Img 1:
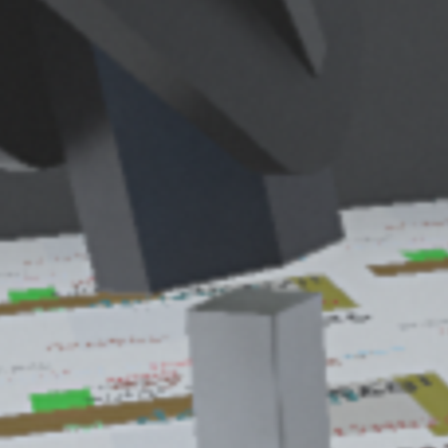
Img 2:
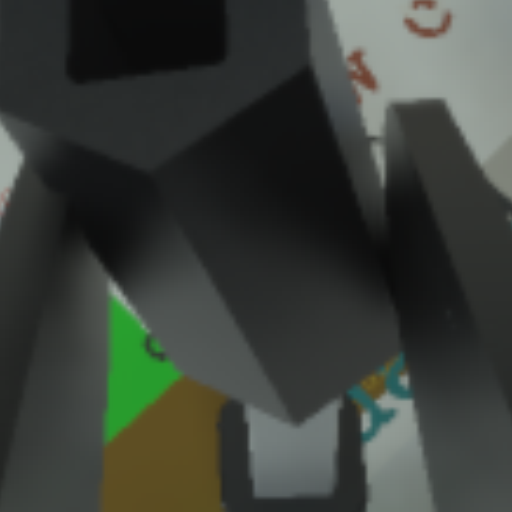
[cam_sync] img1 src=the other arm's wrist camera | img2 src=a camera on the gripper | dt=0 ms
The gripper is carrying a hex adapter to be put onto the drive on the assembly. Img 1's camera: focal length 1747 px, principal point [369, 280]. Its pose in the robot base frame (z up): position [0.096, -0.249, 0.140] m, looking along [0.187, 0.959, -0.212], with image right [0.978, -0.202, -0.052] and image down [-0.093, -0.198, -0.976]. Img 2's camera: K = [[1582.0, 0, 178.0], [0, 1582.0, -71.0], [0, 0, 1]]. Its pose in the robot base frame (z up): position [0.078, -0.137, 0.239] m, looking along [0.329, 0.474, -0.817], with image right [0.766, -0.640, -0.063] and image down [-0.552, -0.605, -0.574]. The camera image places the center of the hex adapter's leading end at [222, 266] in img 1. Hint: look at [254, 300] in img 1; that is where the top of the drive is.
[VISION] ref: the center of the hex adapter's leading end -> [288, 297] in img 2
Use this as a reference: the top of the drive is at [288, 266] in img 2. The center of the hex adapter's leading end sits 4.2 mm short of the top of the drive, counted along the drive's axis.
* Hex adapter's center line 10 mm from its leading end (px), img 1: [197, 157]
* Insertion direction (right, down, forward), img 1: [0.05, 0.98, 0.21]
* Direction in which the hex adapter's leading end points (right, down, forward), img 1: [0.21, 0.97, 0.14]
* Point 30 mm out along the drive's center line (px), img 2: [285, 105]
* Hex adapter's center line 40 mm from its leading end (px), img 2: [182, 79]
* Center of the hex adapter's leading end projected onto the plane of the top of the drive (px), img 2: [288, 315]
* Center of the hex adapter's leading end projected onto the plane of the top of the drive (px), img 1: [225, 312]
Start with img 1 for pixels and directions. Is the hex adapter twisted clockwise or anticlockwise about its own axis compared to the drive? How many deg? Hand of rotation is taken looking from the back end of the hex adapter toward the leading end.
Clockwise, 1°
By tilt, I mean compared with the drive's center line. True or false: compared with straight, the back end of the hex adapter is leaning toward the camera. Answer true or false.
false
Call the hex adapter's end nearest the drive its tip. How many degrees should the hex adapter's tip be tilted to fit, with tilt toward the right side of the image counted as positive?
-9°
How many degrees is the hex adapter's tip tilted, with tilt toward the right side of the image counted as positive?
9°
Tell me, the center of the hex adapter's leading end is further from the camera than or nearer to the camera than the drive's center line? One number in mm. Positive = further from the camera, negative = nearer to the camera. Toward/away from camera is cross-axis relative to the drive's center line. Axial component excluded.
-3.8
